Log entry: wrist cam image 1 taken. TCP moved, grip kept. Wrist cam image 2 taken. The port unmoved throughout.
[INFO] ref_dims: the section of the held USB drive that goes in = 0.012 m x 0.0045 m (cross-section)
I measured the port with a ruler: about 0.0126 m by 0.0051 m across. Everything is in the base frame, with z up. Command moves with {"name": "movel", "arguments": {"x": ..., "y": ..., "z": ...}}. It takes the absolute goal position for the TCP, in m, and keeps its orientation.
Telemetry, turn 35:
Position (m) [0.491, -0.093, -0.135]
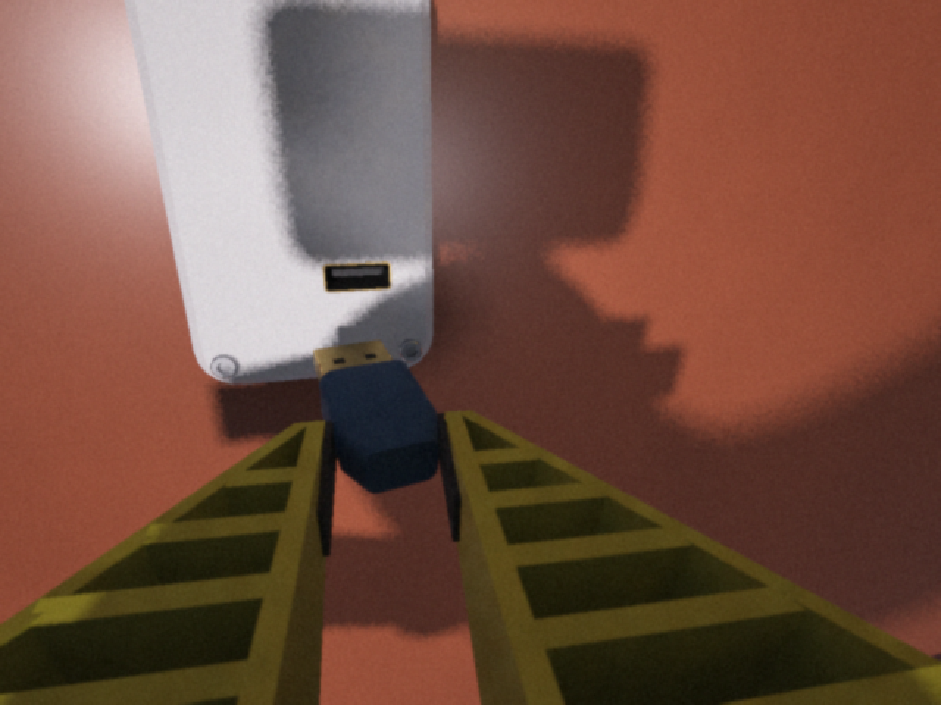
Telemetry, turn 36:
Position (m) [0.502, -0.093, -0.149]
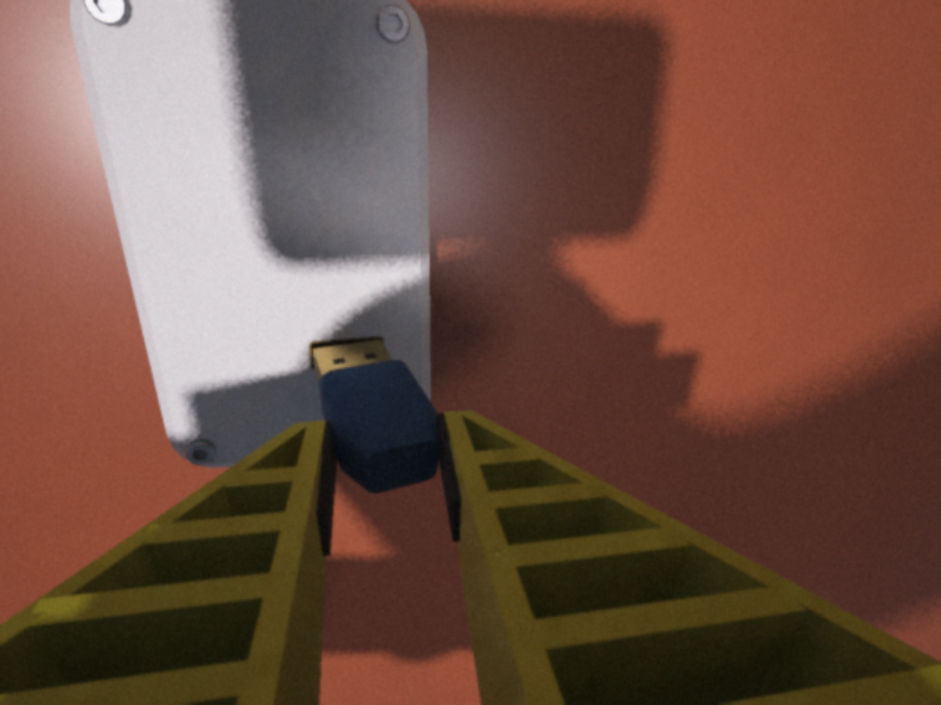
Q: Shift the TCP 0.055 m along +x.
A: {"name": "movel", "arguments": {"x": 0.557, "y": -0.093, "z": -0.149}}
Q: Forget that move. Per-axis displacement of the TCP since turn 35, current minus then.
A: [0.011, 0.000, -0.014]
